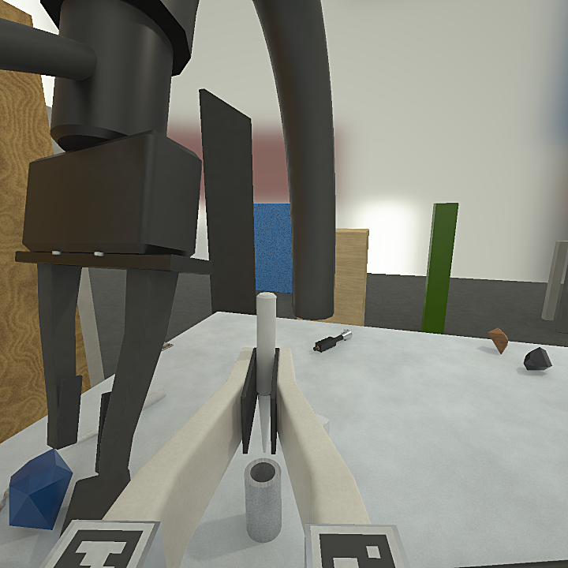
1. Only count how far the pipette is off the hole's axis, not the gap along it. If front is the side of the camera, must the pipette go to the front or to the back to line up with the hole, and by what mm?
To the back, 7.0 mm.
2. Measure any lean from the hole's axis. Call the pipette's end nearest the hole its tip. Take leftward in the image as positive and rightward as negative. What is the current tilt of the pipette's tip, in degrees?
1.8°
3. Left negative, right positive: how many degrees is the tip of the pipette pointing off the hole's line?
-1.8°
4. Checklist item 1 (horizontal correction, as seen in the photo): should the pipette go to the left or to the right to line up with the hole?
Left
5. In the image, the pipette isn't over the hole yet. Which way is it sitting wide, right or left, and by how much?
Right, 1.1 mm
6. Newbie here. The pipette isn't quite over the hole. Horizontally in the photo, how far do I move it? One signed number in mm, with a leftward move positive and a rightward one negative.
+1.1 mm
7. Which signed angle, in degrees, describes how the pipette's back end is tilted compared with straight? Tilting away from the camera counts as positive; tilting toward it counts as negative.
+1.9°
